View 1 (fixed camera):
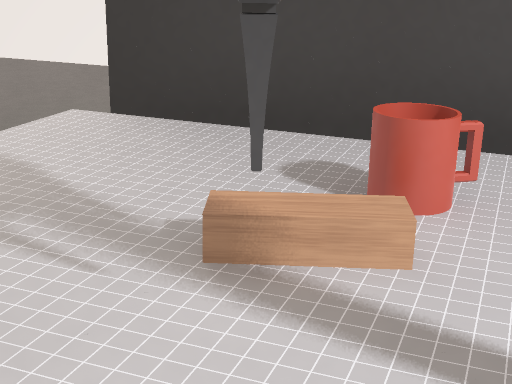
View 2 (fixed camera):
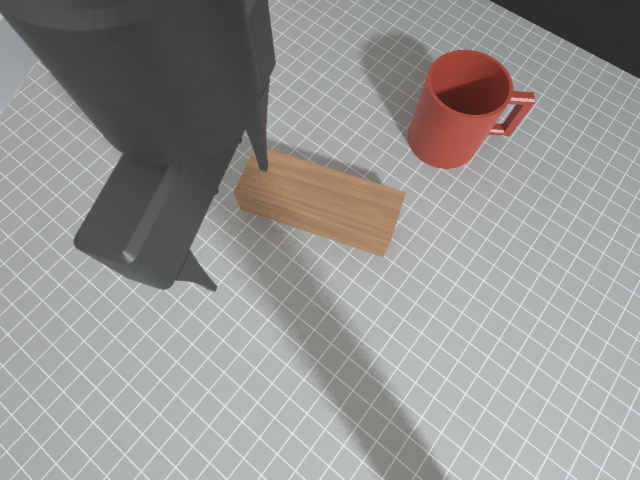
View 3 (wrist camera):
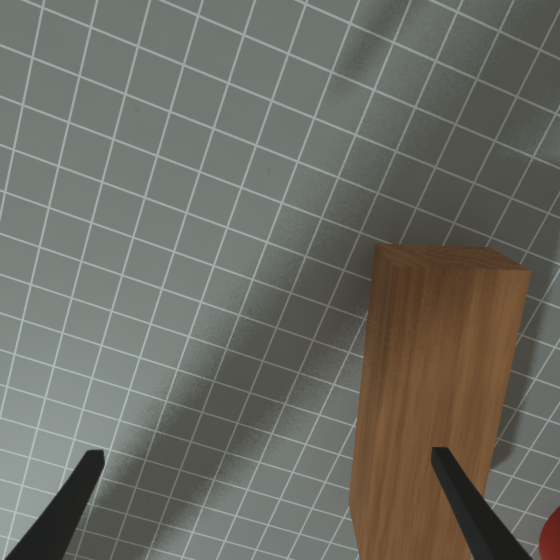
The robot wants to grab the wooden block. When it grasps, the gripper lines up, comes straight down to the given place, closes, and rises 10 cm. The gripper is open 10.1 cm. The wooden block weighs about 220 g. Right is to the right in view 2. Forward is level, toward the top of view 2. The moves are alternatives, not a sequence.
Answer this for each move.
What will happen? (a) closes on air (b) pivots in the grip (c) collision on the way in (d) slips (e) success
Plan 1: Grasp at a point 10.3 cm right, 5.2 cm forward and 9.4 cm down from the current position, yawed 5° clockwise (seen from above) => e
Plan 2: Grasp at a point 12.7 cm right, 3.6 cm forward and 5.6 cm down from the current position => a
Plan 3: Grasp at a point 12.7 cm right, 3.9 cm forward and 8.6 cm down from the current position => e
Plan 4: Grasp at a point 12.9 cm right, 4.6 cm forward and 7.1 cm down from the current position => e
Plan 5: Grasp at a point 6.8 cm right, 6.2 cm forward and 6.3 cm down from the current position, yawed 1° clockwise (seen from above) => a
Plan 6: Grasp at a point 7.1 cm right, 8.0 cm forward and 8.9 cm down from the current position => e
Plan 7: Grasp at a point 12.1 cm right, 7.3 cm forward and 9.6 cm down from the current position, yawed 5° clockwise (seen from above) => c
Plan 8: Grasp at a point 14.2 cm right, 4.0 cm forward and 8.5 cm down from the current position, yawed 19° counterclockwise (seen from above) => d
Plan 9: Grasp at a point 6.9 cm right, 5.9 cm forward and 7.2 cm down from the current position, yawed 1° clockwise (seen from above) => e
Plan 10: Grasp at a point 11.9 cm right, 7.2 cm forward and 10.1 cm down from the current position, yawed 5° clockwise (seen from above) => c
